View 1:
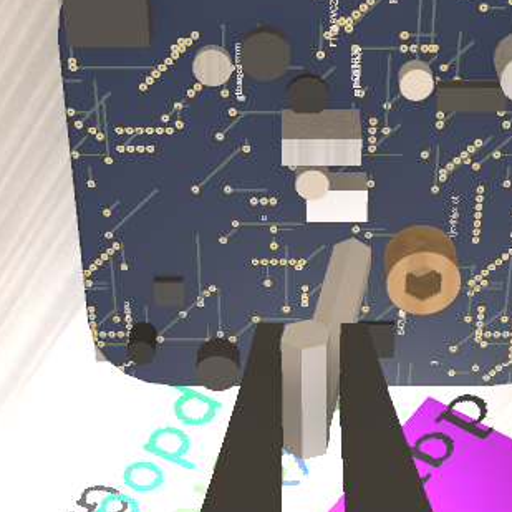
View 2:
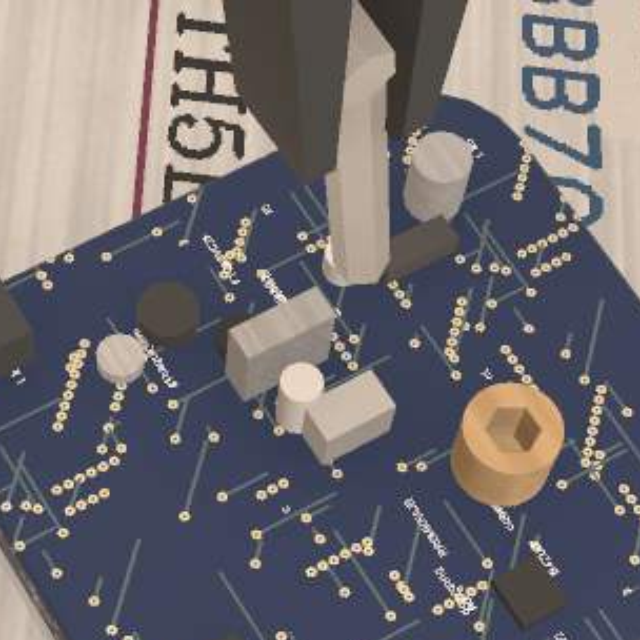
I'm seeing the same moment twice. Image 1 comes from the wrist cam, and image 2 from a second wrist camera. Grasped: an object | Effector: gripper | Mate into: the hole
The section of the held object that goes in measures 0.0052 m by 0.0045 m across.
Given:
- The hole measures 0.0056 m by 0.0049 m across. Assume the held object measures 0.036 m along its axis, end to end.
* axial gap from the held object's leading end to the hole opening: 0.017 m
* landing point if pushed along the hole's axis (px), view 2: x=341, y=358
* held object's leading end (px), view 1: x=352, y=254

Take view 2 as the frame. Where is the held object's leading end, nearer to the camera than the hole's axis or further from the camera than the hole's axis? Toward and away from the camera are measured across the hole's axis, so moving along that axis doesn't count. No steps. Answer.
further
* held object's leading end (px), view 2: x=361, y=262

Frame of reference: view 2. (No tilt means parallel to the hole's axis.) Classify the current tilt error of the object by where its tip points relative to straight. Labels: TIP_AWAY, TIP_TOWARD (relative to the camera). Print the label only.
TIP_AWAY
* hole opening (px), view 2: x=513, y=428
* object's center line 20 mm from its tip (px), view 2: x=355, y=147
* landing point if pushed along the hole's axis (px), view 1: x=348, y=187
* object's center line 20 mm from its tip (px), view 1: x=326, y=350
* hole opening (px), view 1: x=423, y=283
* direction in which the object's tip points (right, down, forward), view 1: [0.18, -0.62, 0.77]
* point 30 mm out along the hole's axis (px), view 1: x=442, y=416

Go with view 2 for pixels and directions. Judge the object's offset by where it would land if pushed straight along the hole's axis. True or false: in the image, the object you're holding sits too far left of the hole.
True

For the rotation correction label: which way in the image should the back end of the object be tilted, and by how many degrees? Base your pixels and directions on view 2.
Right, 6°

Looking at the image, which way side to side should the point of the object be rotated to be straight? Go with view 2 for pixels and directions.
Left
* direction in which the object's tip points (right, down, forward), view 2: [0.10, 0.19, 0.98]

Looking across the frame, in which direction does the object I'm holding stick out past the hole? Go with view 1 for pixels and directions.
To the left.

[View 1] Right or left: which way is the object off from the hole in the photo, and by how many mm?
Left, 9 mm

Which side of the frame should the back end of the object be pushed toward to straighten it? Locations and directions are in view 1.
Right

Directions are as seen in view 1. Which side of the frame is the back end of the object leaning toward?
Left
